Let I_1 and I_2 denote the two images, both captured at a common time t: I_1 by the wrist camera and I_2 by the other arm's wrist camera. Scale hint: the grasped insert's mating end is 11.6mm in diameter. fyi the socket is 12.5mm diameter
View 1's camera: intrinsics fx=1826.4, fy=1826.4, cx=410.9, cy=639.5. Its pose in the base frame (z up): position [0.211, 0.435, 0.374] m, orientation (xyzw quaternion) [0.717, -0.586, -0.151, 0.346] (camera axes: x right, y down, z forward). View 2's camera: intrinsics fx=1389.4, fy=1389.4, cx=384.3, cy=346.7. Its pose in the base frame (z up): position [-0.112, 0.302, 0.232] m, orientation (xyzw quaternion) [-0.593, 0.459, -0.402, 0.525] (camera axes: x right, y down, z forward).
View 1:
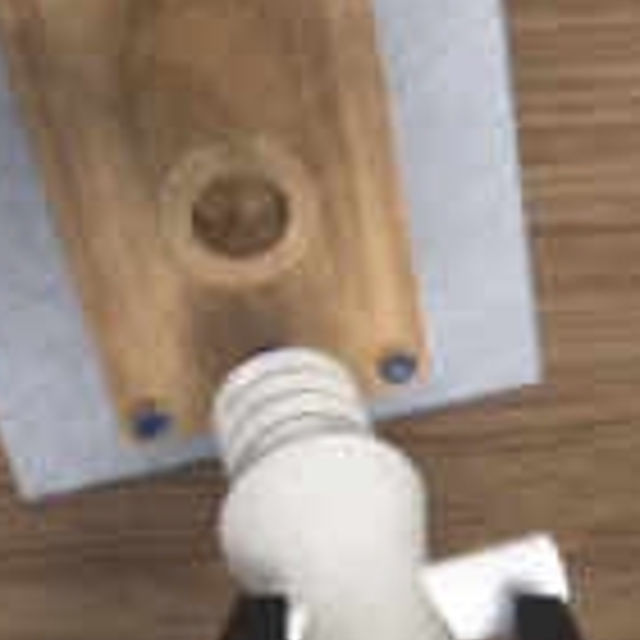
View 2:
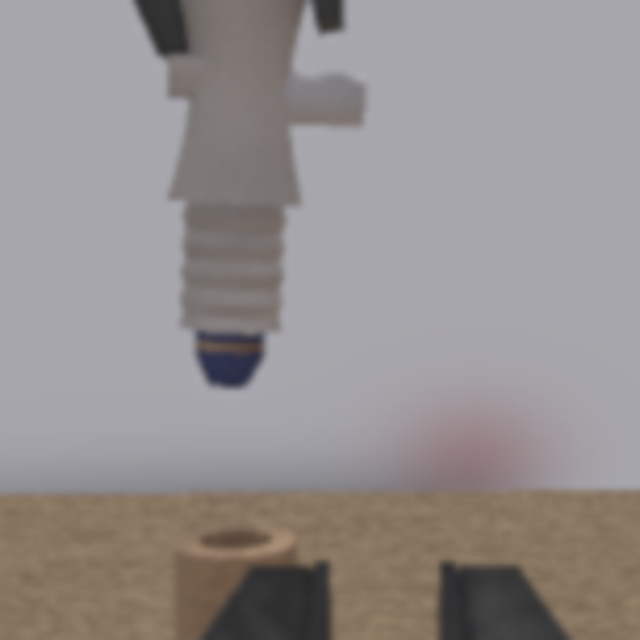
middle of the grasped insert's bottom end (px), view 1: (270, 368)
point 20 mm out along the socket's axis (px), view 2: (233, 423)
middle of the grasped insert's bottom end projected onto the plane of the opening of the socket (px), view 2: (231, 547)
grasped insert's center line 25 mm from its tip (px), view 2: (234, 231)
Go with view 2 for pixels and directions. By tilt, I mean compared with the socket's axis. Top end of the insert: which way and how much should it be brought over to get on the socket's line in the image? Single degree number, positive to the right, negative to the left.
-3°
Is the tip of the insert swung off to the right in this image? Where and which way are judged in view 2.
No.
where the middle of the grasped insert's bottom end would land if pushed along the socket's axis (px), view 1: (241, 247)
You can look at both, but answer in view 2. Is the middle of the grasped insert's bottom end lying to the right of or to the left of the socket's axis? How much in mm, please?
0.7 mm left
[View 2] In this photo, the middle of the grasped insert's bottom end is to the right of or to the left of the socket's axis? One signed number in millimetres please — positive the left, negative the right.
0.7
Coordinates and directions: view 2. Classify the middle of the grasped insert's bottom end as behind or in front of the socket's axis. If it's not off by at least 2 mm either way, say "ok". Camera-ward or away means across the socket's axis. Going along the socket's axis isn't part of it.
in front
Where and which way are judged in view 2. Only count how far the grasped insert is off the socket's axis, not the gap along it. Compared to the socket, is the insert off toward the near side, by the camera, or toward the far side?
Toward the near side, 4.4 mm.
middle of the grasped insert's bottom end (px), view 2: (228, 385)
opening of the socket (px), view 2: (235, 540)
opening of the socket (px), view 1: (241, 216)
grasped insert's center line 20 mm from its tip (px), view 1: (305, 468)
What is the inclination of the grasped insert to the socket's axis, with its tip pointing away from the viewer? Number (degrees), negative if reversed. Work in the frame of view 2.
-1
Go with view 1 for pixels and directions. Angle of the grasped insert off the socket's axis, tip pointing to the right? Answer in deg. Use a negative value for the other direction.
-3
